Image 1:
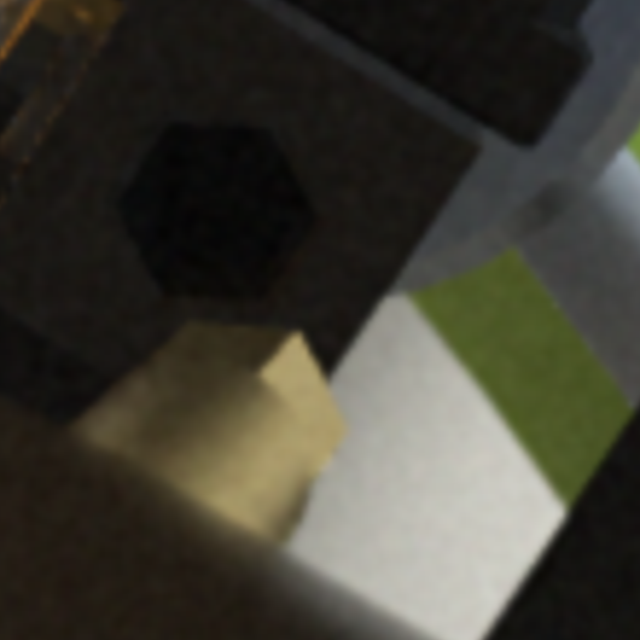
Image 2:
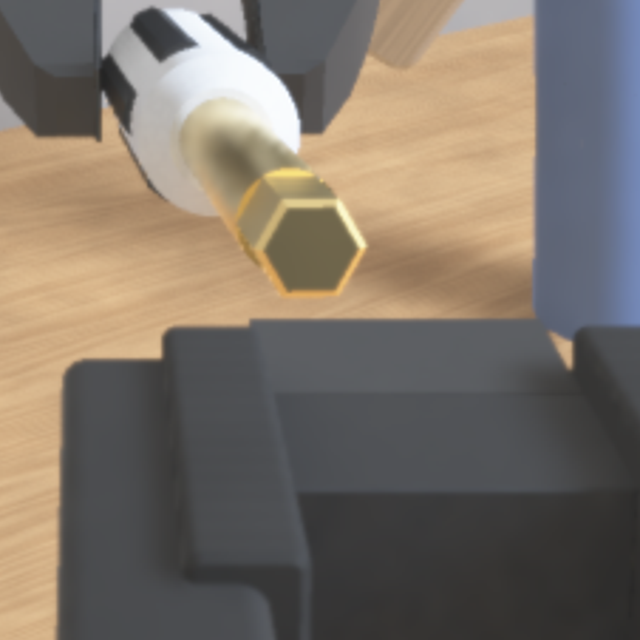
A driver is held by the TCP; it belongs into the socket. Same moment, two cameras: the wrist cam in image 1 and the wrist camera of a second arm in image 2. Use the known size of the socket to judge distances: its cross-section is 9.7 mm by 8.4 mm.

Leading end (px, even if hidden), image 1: [242, 416]
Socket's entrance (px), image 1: [215, 213]
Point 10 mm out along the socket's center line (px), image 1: [207, 249]
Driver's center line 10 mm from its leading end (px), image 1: [197, 467]
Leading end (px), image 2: [311, 249]
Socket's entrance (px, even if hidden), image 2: [390, 444]
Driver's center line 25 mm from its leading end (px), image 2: [260, 187]
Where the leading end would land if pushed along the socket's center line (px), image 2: [356, 388]
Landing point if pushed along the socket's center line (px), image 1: [259, 300]

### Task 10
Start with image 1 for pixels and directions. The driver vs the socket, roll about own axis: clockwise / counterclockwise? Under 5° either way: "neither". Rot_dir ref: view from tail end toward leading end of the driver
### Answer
neither

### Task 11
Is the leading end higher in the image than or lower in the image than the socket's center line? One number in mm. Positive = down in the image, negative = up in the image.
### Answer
4

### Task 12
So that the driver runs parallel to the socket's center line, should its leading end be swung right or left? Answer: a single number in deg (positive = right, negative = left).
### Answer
-8

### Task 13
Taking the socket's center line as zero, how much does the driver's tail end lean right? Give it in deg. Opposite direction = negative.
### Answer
-8

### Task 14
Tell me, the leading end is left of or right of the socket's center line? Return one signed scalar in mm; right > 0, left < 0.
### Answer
2

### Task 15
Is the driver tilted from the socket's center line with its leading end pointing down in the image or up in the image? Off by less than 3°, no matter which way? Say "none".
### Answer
none

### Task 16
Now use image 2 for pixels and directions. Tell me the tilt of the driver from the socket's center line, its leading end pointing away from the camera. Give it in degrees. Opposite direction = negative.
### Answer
-5

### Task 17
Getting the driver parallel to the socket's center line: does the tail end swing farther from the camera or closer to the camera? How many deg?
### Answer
5° closer

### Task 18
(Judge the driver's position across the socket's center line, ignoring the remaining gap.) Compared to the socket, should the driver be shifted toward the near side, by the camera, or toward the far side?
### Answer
Toward the far side, 4 mm.

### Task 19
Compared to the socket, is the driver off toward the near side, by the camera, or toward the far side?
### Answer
Toward the near side, 4 mm.
